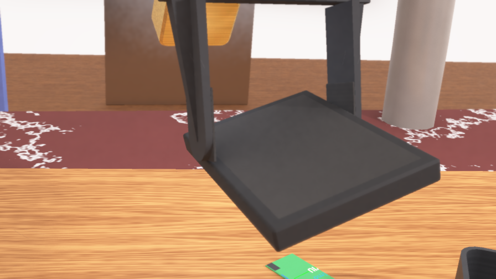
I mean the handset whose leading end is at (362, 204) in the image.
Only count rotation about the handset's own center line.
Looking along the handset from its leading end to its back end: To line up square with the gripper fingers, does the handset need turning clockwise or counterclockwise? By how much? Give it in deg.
Clockwise, 16 deg
